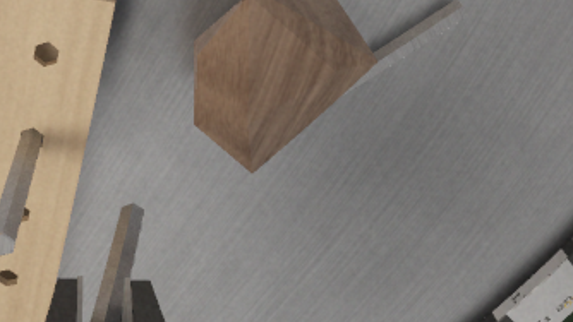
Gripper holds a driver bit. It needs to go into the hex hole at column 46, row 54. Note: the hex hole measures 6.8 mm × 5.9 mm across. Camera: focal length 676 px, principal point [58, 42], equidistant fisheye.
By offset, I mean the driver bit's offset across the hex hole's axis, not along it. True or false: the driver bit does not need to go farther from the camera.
True
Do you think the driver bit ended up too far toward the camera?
No
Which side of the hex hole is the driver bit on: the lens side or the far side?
the far side
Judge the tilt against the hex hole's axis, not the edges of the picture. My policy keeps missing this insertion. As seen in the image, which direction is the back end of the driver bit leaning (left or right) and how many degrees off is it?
Left, 7.1 degrees
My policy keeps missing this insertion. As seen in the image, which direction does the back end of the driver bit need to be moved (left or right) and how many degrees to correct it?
Right, 7.1 degrees
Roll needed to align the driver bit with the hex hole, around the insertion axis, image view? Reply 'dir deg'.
cw 8.5
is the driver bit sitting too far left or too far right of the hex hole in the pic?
too far right
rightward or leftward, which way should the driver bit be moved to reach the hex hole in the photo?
leftward
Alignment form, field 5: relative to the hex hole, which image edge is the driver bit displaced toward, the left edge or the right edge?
Right edge
